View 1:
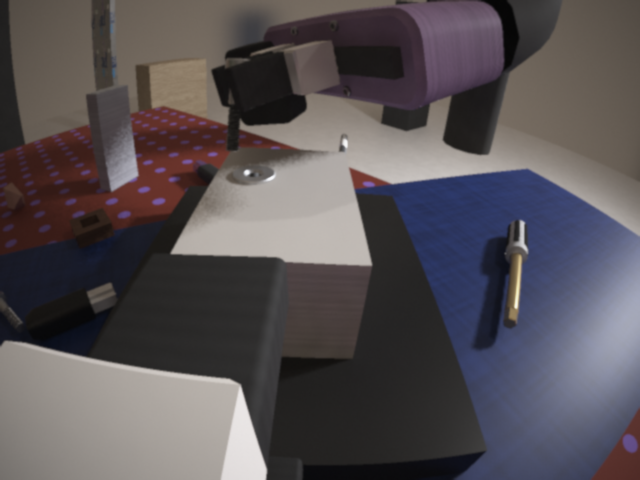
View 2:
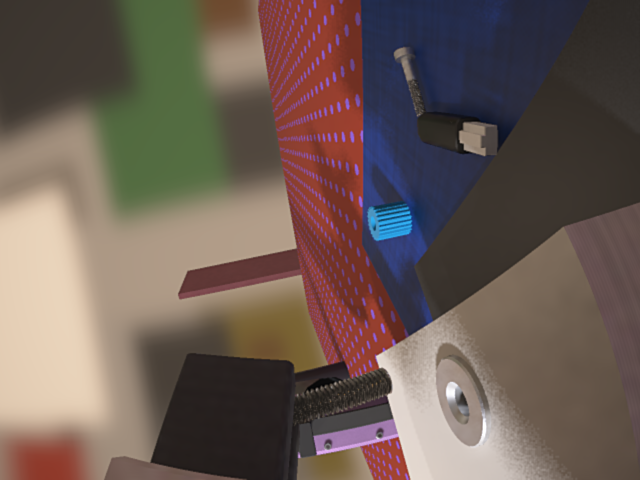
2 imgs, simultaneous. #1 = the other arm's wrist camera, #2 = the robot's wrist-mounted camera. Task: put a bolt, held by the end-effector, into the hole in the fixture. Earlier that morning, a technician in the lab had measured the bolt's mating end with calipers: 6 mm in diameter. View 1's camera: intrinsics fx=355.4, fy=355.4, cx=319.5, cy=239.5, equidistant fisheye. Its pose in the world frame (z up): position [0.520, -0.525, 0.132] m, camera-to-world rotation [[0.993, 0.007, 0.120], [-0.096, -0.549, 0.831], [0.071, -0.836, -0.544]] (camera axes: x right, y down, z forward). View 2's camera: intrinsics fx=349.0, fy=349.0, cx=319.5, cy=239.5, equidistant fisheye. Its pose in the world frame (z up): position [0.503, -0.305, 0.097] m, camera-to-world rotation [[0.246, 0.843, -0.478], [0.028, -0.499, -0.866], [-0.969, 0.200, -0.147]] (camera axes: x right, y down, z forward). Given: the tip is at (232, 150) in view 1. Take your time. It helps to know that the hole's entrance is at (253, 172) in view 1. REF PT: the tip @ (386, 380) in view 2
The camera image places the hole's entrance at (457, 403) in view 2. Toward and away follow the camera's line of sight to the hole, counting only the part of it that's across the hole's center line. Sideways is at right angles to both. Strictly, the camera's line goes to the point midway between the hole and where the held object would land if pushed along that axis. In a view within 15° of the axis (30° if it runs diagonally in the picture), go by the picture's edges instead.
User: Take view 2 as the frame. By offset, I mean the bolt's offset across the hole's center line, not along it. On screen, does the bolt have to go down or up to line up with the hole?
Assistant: Down

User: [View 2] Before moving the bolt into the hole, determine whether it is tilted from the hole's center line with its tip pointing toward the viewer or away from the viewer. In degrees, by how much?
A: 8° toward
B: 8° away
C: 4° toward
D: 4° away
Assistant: B

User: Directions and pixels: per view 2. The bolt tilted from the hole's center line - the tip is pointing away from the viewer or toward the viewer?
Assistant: away

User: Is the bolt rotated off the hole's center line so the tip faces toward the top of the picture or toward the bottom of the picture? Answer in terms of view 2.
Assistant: up

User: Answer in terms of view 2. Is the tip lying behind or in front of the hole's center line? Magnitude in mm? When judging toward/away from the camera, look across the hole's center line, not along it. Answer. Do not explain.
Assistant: behind, 2.6 mm

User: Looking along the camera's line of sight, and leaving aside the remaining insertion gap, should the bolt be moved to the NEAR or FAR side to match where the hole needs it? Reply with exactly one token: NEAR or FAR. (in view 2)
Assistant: NEAR
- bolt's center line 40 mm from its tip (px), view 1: (239, 59)
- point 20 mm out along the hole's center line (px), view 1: (253, 131)
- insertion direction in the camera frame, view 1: [-0.07, 0.84, 0.54]
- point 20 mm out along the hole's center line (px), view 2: (362, 436)
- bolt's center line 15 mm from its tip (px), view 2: (316, 403)
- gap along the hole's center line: 11.9 mm
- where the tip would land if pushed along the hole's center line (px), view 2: (438, 363)
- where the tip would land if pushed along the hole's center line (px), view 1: (233, 175)
